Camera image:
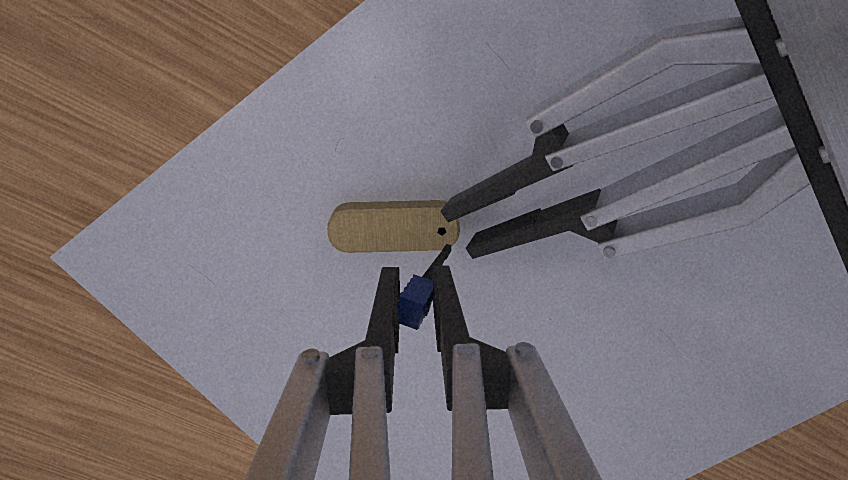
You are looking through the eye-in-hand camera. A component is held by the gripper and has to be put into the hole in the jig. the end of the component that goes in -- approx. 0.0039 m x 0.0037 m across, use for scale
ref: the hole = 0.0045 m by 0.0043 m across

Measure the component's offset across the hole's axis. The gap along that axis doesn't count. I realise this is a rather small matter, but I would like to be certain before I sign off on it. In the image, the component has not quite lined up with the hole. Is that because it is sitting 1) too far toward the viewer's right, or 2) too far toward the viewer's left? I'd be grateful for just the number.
1
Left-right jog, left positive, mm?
1.4 mm
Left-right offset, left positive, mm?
-1.4 mm
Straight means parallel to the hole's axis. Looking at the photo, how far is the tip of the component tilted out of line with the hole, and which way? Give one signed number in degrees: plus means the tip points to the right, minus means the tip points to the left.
15.9°
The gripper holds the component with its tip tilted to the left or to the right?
The tip is tilted to the right.
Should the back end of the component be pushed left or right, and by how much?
Right, 15.9°
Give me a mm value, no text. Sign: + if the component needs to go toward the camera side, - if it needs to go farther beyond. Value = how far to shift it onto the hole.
3.7
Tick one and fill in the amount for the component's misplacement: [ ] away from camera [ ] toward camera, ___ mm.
Away from camera, 3.7 mm
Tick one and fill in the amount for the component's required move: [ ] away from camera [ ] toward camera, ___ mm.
Toward camera, 3.7 mm
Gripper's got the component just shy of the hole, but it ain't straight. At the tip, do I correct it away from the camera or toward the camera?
Toward
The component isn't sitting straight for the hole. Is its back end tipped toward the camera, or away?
Toward
